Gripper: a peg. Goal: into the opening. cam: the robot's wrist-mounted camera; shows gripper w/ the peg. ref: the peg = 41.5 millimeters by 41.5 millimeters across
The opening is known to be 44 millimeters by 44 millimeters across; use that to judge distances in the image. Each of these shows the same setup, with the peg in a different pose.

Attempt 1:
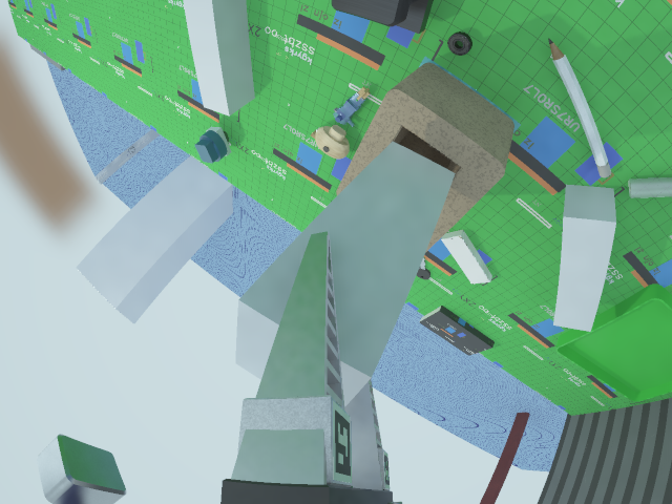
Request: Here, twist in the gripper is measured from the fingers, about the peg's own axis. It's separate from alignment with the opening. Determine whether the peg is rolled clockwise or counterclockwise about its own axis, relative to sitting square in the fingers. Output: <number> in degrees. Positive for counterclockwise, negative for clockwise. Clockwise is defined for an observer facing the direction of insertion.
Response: -25.6
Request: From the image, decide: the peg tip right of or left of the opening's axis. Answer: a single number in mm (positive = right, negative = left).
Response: 2.4
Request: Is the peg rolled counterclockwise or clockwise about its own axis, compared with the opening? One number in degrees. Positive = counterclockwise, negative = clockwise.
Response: 9.0

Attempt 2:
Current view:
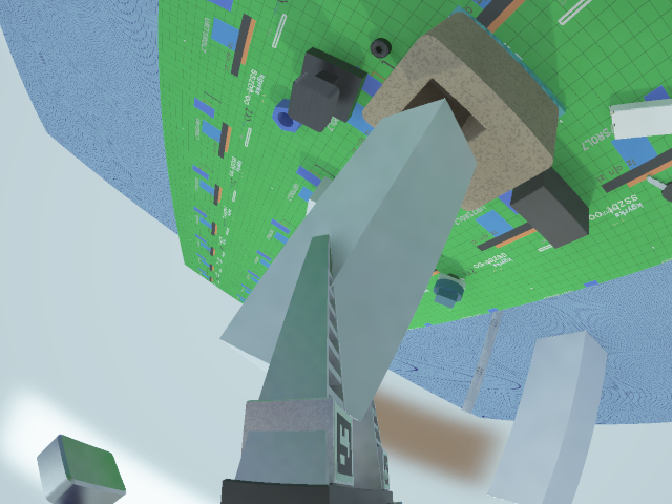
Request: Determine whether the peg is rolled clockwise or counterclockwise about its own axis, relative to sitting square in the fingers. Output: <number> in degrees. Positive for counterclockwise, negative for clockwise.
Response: 22.5
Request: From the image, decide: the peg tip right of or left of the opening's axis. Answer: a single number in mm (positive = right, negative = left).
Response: 1.7
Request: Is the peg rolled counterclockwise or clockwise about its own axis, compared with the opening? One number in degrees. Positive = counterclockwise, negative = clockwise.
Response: -24.4
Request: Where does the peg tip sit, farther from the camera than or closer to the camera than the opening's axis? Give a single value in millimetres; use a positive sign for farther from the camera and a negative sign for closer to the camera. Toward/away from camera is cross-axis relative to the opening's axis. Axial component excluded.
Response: -9.3

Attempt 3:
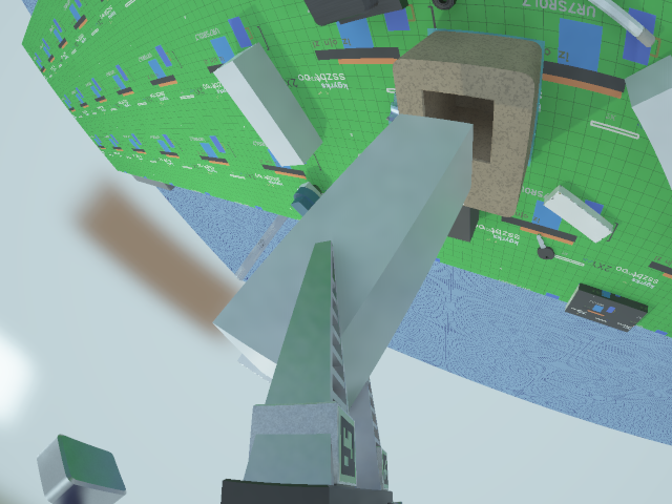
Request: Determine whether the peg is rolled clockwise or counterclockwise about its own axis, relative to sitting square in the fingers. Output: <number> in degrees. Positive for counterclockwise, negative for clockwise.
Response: -0.8
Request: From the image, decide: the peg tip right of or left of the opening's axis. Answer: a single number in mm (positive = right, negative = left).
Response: -3.2
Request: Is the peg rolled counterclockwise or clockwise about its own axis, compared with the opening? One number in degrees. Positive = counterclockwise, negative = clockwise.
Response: 1.2
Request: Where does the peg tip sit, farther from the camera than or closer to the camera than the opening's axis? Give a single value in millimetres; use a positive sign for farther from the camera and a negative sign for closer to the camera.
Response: 1.3

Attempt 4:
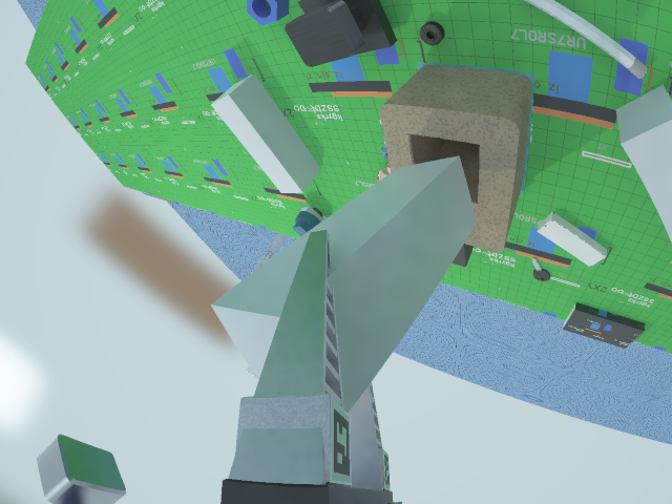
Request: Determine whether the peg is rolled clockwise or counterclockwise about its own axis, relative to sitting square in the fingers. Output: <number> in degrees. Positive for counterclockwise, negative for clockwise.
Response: 20.7
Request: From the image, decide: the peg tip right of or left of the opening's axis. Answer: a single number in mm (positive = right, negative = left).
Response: 3.2
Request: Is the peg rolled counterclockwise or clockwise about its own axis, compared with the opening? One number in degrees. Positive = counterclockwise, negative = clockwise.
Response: 20.6
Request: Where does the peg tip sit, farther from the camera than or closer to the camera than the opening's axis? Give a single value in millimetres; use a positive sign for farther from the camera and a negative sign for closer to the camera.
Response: 4.8

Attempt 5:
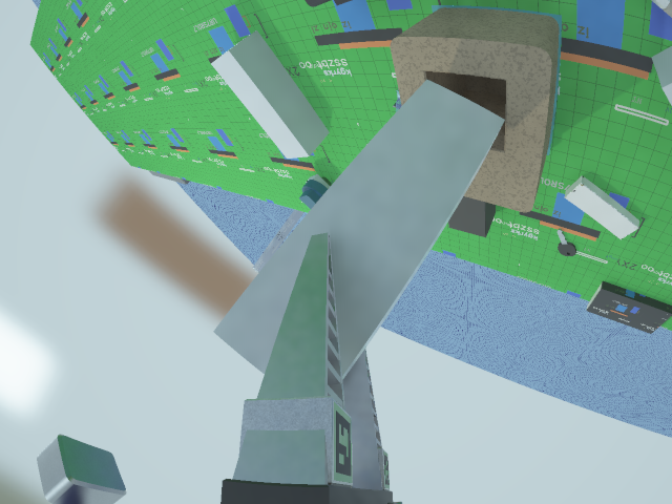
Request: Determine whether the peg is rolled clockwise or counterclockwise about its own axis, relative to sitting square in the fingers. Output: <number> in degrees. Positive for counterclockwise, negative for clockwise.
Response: -21.4
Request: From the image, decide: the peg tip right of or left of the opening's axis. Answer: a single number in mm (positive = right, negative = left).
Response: -0.4
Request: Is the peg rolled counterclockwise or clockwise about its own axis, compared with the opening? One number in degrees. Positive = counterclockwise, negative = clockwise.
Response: -20.9
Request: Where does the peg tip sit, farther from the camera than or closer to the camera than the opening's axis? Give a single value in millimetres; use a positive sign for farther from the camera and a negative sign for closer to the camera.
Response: 0.2

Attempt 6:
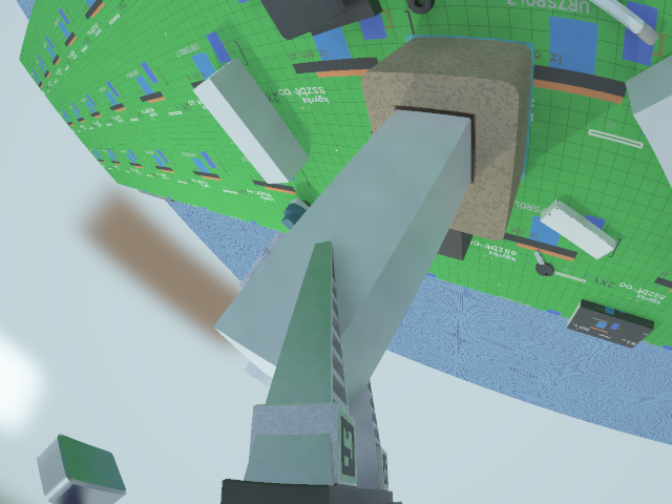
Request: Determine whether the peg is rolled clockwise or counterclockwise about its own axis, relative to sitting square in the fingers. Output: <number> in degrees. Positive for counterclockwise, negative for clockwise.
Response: 0.0
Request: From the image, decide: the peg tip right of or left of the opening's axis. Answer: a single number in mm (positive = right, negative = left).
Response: 0.0
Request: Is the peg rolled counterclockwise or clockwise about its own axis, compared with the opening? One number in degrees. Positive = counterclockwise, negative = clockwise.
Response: 0.0
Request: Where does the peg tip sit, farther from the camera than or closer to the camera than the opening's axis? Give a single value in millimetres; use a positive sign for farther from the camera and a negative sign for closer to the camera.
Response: 0.0

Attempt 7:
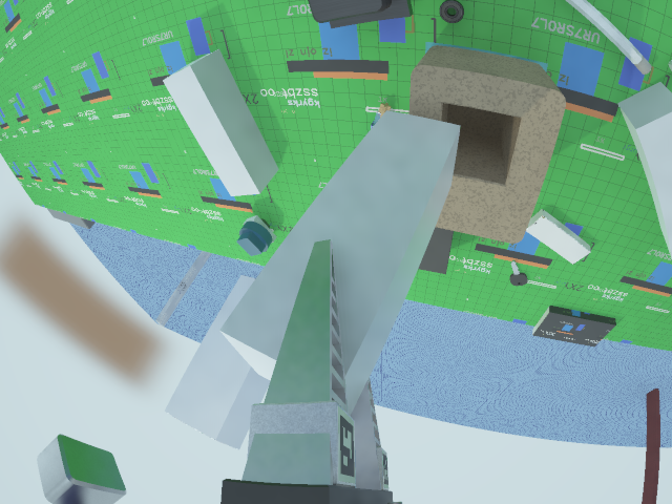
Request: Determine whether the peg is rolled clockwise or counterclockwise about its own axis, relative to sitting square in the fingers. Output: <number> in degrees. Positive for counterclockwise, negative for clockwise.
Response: -8.7
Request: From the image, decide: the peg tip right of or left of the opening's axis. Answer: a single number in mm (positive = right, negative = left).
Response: -31.1
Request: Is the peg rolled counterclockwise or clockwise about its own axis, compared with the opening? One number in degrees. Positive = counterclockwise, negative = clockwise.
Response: -0.5
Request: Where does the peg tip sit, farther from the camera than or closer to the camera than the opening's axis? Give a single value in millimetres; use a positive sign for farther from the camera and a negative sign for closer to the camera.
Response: 7.0

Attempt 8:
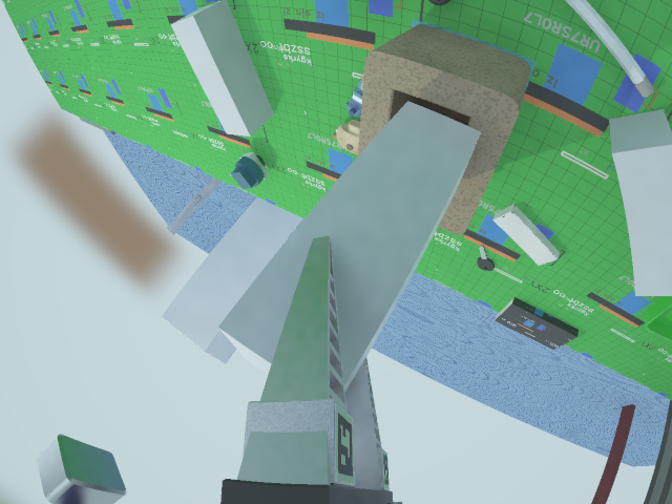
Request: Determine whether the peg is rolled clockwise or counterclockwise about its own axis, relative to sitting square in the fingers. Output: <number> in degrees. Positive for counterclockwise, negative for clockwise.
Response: -18.6
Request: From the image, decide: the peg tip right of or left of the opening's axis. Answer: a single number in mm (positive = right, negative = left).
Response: 8.4
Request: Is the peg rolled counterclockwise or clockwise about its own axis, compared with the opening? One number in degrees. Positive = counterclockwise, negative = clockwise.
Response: -2.1
